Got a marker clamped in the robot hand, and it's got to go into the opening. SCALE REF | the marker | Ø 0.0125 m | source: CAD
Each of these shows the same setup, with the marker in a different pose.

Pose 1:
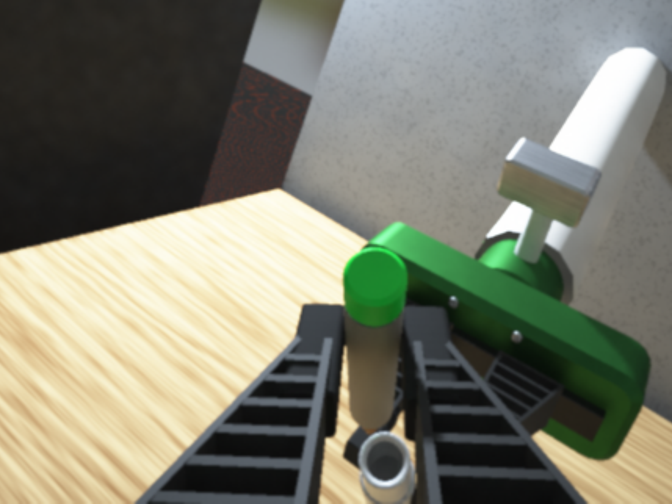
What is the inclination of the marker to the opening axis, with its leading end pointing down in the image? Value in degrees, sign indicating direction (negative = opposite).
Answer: 0
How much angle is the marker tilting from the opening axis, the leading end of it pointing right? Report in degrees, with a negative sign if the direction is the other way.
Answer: -4
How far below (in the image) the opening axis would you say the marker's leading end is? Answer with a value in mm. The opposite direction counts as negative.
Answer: -1
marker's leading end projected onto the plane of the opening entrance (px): (374, 456)

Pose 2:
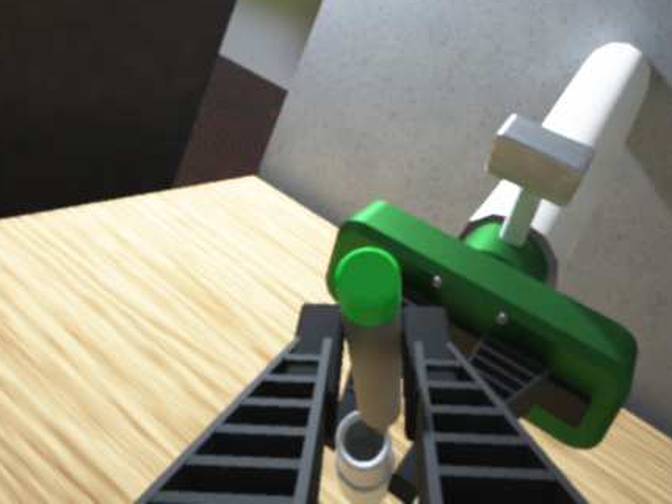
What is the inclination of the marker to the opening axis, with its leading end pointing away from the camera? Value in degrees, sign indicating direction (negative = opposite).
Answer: 0
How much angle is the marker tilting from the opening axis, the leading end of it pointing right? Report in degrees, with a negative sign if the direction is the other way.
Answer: 2
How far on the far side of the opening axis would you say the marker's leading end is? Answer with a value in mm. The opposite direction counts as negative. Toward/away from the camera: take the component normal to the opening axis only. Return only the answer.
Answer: 0
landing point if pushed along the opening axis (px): (382, 438)

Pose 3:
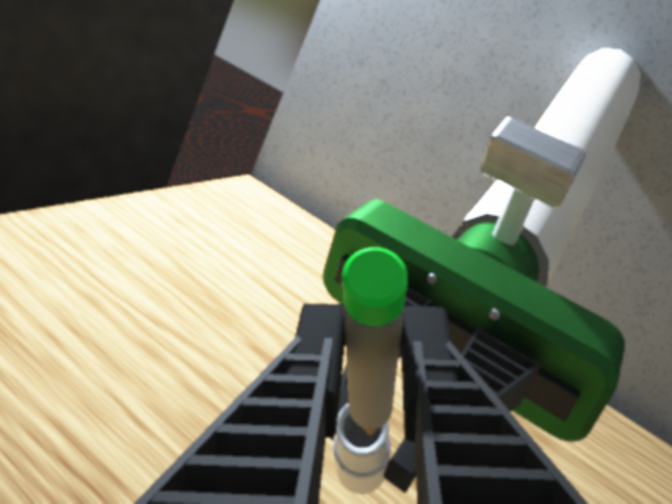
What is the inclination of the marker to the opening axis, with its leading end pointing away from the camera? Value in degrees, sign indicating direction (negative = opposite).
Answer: 0
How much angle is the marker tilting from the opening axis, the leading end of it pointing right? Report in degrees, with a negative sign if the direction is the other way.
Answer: 0
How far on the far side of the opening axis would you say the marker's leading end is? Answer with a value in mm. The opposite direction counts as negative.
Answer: -5
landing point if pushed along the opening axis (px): (369, 444)

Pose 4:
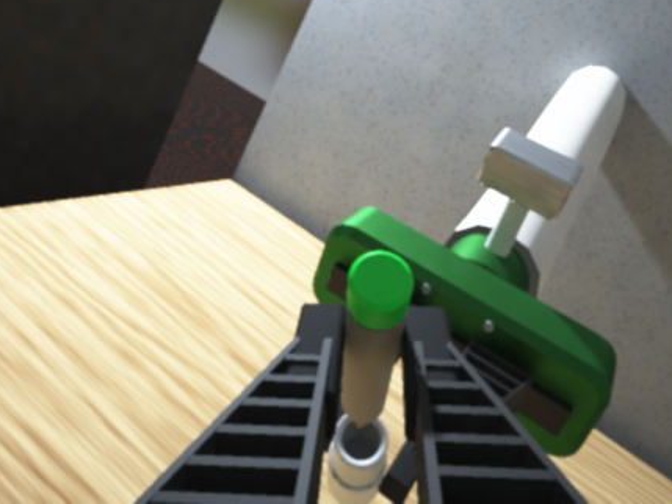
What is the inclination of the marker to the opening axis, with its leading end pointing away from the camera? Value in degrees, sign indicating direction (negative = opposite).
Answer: 3
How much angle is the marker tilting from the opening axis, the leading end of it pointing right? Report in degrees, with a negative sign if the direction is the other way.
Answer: 0
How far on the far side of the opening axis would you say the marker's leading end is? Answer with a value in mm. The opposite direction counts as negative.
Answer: 1
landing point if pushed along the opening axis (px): (358, 434)

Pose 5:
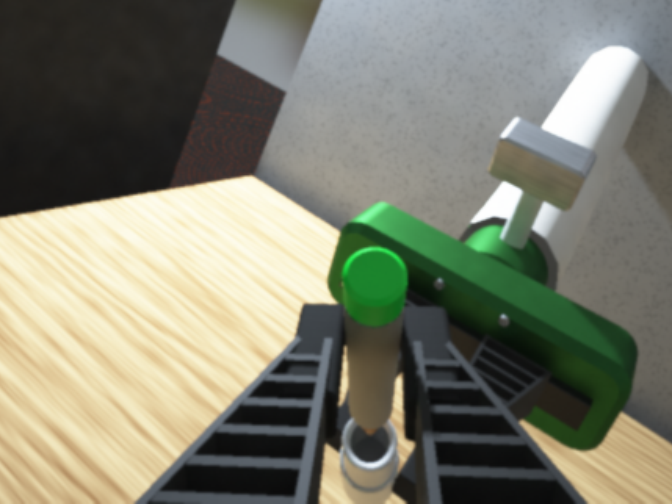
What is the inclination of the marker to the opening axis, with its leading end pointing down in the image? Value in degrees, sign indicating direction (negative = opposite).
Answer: 0
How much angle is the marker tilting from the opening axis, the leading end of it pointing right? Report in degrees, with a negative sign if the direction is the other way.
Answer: 0
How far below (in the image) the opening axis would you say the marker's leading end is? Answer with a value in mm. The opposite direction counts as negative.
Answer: 0
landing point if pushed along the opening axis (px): (369, 440)

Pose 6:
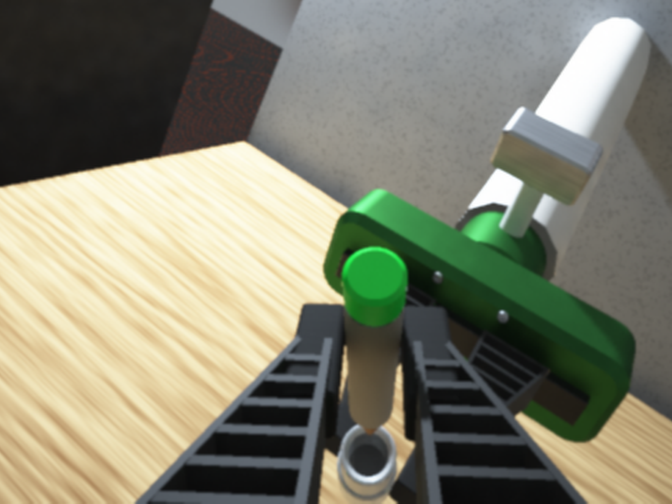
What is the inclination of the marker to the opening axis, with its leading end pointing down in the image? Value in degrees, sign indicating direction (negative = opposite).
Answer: 4
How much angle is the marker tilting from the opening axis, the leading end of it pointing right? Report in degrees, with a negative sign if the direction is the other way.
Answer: 1
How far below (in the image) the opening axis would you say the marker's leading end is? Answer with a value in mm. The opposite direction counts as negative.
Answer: -5
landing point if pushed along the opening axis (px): (369, 437)

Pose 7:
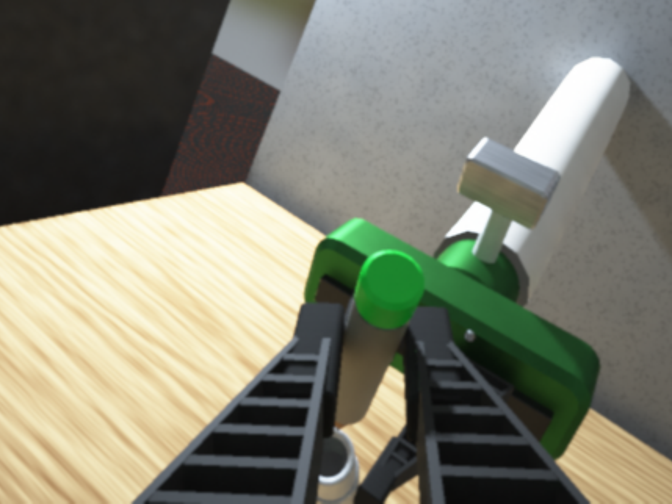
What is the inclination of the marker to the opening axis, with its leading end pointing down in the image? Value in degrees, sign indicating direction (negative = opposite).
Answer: -1
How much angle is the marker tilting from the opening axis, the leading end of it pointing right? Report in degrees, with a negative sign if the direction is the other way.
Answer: -8
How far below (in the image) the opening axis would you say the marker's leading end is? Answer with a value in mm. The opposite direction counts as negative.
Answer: -3
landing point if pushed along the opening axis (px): (339, 447)

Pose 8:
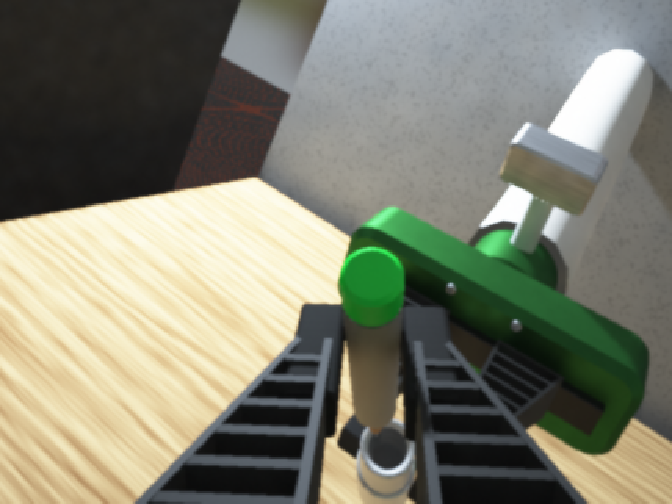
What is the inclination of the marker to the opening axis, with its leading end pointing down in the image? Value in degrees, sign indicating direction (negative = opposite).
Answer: 0
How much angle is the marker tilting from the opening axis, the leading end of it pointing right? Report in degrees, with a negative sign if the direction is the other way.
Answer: 1
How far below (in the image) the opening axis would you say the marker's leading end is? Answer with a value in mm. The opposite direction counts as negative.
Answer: -2
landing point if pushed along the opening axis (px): (375, 442)
